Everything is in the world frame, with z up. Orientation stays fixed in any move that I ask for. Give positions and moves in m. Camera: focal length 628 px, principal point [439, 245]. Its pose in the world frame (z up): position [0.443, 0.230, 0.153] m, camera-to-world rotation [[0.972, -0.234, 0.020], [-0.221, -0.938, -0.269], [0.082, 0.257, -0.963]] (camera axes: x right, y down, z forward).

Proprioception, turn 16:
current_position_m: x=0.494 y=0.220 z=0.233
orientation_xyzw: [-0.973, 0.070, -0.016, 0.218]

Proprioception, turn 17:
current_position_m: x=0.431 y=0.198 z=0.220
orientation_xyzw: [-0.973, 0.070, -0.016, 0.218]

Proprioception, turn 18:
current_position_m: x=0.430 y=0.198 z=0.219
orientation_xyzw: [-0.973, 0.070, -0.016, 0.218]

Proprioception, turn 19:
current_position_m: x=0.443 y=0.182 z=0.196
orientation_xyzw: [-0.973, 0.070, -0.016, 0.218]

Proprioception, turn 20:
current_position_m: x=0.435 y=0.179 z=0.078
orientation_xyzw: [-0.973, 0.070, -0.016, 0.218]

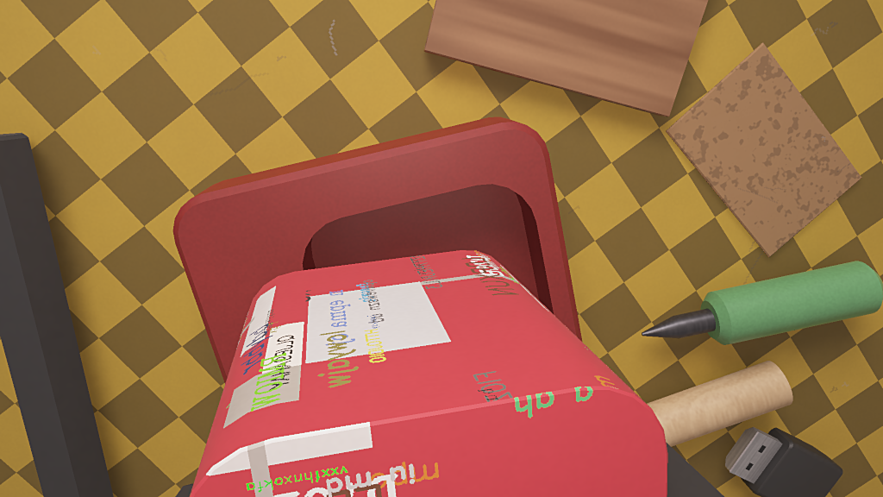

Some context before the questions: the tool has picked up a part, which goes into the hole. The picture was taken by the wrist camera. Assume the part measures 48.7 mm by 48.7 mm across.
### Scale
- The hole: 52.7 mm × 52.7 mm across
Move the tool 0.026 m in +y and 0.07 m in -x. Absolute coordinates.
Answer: x=0.365 y=0.205 z=0.078
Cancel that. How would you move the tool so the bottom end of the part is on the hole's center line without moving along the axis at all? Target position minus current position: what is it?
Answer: x=0.011 y=0.002 z=0.000
